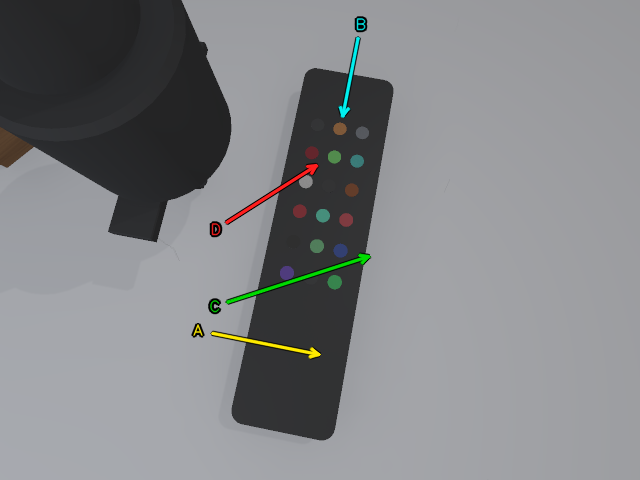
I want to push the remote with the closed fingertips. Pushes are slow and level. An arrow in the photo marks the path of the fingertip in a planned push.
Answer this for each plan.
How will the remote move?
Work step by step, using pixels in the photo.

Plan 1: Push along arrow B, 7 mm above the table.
Center of mass: (318, 241)
Path: (358, 38) to (342, 115)
The line of the push goes through the center of mass.
That leaves almost no lever to turn it.
Answer: It slides along with almost no turn.
